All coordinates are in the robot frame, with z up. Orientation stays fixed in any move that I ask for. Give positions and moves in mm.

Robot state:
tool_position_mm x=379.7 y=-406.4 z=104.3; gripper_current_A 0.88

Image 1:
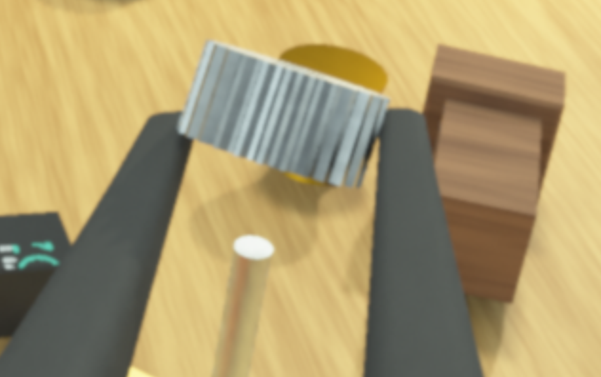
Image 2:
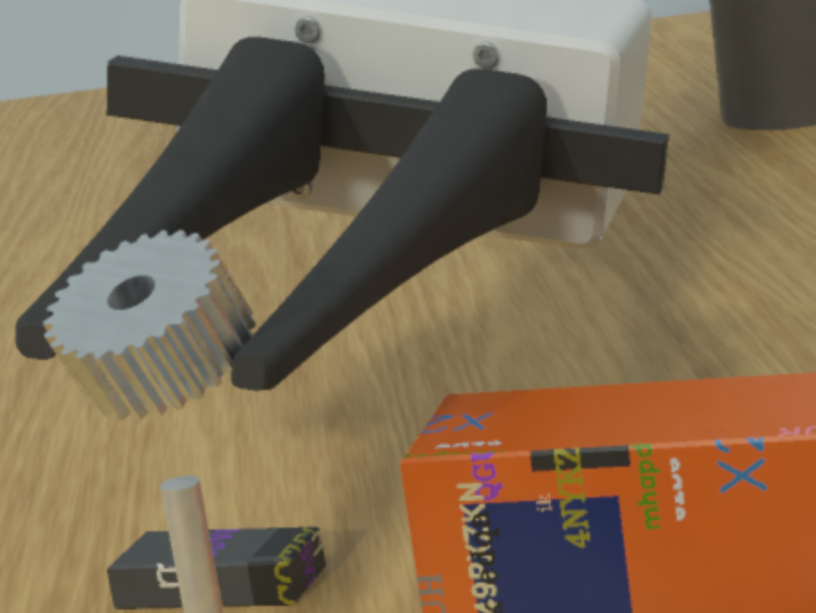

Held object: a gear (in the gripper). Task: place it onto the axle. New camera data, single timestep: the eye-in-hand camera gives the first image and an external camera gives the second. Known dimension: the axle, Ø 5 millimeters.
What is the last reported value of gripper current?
0.88 A

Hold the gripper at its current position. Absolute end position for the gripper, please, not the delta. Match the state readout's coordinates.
x=379.7 y=-406.4 z=104.3
